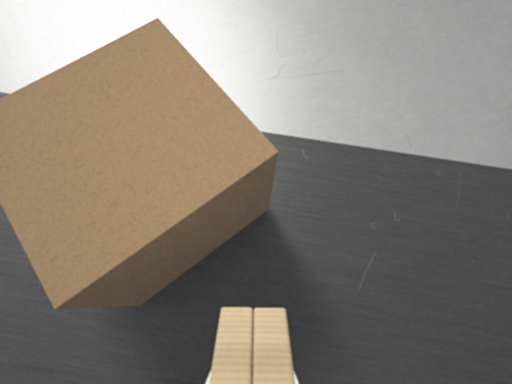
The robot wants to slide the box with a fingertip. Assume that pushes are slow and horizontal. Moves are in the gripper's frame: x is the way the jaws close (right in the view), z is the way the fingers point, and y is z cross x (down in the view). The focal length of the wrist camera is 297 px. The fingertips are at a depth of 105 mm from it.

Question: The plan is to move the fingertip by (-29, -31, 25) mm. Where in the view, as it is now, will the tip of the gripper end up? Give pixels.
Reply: (183, 207)

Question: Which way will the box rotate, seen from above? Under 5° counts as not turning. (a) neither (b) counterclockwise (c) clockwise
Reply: a

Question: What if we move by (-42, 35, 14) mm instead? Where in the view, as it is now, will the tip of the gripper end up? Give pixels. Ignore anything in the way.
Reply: (157, 355)

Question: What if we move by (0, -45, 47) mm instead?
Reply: (255, 161)
